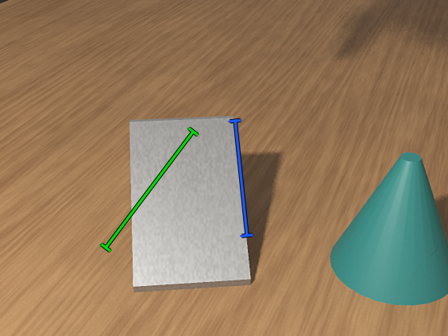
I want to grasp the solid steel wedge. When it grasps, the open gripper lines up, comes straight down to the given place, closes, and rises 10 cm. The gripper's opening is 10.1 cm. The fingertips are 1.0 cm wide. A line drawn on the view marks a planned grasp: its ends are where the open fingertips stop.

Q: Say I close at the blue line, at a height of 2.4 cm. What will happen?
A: It slips out of the fingers as they lift.
